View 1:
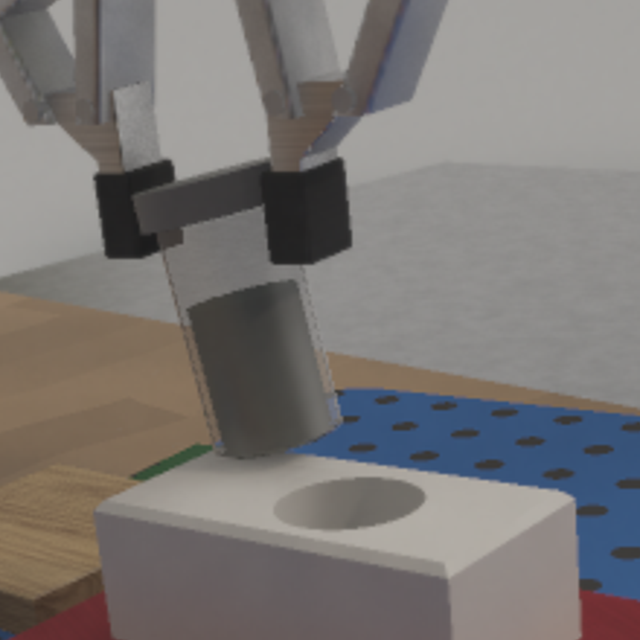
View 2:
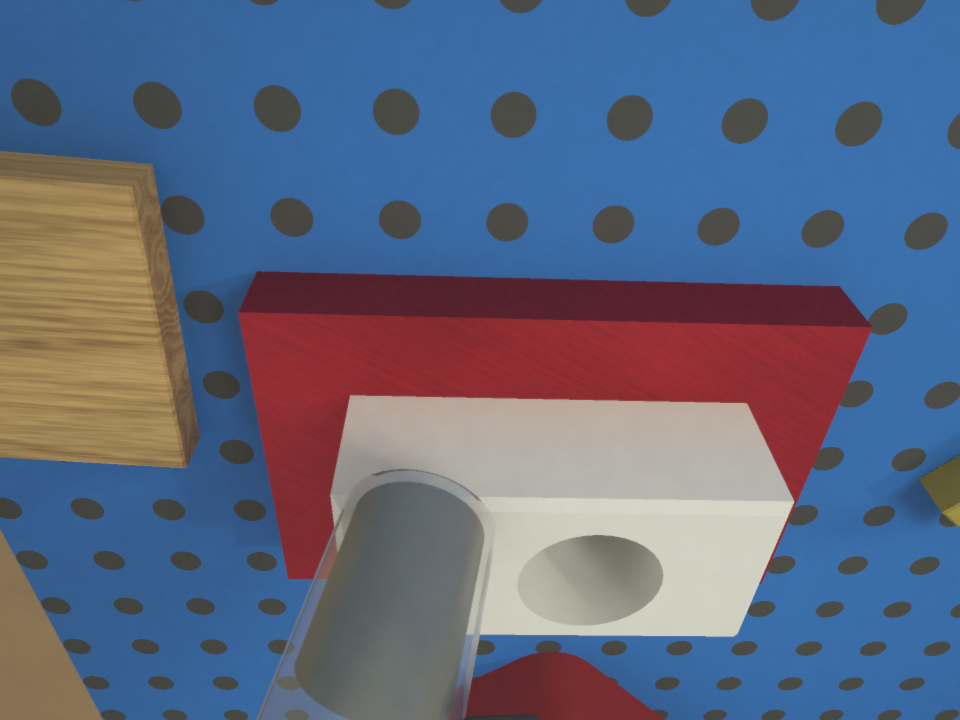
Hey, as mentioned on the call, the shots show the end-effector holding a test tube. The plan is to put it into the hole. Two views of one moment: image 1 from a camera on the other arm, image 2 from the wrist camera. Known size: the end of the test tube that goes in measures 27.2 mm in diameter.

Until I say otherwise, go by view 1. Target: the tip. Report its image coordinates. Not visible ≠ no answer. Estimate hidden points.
[279, 440]
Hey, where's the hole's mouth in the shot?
[349, 502]
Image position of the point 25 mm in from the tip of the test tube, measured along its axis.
[248, 323]
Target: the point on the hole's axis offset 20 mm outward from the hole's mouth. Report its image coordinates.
[339, 399]
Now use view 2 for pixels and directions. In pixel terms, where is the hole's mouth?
[590, 583]
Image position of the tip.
[421, 520]
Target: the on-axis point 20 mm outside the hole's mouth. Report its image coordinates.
[605, 679]
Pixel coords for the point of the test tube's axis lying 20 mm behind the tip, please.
[392, 620]
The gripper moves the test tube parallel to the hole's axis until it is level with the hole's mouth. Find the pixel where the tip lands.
[421, 510]
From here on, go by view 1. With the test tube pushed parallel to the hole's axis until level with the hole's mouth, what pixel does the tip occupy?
[280, 450]
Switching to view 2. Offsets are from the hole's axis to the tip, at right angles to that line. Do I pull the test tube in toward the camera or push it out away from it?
Push it out away from the camera, 23.4 mm.
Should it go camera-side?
No.
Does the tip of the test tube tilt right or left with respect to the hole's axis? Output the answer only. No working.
Right
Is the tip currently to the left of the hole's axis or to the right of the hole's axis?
Left
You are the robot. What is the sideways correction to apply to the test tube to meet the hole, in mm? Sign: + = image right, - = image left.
+30.4 mm
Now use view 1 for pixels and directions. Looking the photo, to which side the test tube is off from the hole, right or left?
Left
